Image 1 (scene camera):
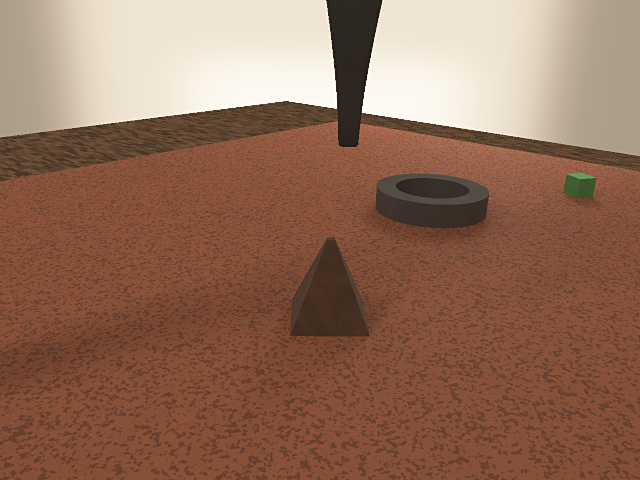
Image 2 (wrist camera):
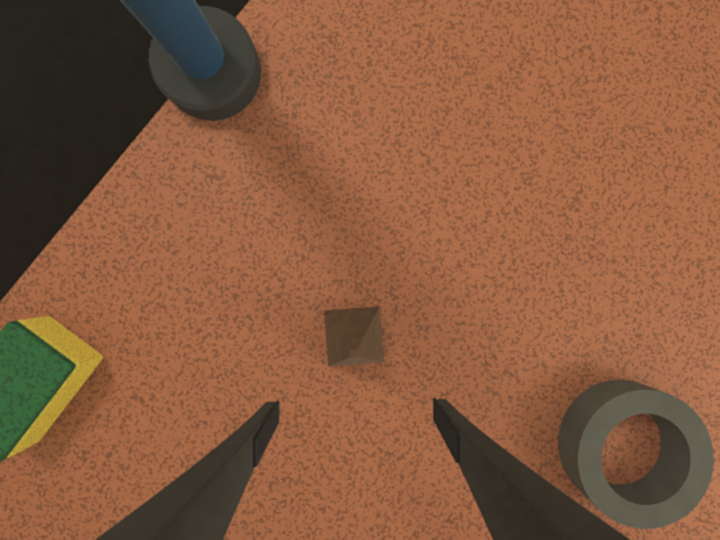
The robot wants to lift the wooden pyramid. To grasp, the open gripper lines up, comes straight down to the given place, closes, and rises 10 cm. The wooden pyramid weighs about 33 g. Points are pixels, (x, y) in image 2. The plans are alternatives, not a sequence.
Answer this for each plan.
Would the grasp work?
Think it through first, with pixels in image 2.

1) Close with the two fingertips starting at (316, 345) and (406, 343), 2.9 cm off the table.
Way in: clear.
The fingers overlap it by 2.8 cm from their tips.
Width at the pads: 2.7 cm
Once gripped, the pads press on it about 20° from head-on.
Weight: about 33 g
Center of mass: (353, 340), 0.1 cm horizontally from the middle of where it's gripped
The pads can hold that.
Answer: Yes

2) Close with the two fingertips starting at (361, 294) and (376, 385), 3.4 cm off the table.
Way in: clear.
The fingers overlap it by 1.1 cm from their tips.
Width at the pads: 2.2 cm
Once gripped, the pads press on it about 25° from head-on.
Weight: about 33 g
Center of mass: (353, 340), 0.9 cm horizontally from the middle of where it's gripped
The pads can hold that.
Answer: Yes
